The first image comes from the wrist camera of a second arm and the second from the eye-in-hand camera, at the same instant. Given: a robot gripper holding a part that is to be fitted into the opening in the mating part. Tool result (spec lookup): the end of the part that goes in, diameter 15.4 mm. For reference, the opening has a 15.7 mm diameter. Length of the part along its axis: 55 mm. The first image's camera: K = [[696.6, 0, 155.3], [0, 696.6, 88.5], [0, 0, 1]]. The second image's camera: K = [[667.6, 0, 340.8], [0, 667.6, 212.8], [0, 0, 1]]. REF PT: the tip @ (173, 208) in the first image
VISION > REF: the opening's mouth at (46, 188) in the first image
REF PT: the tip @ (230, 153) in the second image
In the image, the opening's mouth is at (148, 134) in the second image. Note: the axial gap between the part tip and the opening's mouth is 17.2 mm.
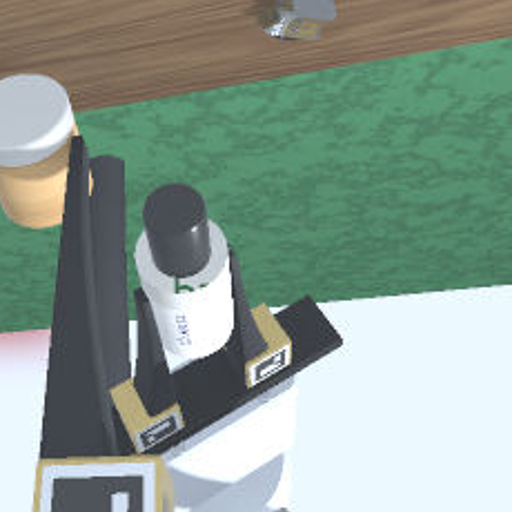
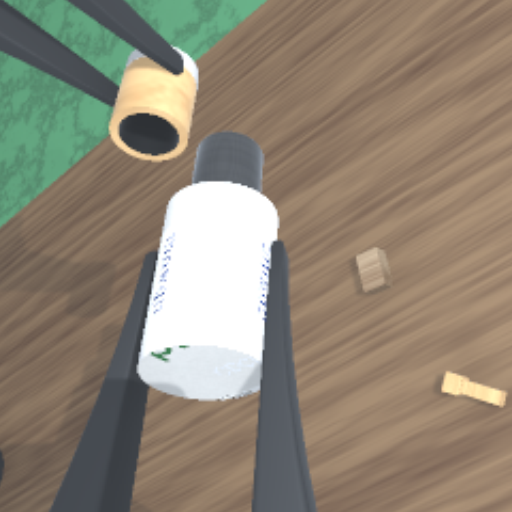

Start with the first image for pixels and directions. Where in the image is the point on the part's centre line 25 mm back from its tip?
(183, 263)

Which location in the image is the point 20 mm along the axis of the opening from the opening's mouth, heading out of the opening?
(65, 239)

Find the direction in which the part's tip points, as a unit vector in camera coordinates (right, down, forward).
[-0.12, -0.70, -0.70]

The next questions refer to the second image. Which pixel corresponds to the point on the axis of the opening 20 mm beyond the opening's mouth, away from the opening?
(135, 193)

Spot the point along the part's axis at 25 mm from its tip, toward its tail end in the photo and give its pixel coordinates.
(220, 240)

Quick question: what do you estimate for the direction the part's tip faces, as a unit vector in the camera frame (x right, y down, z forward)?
[-0.02, -0.79, 0.62]

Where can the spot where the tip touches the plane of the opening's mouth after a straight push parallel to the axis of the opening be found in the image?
(236, 103)

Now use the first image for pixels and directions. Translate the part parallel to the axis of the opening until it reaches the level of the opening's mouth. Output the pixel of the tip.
(165, 162)

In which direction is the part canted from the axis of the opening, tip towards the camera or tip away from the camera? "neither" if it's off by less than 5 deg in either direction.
neither

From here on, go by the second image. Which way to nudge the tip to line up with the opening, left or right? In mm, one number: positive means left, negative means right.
+20.1

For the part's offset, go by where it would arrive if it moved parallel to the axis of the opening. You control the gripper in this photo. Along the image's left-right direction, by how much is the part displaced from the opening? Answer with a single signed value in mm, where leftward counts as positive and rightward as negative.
-20.1 mm
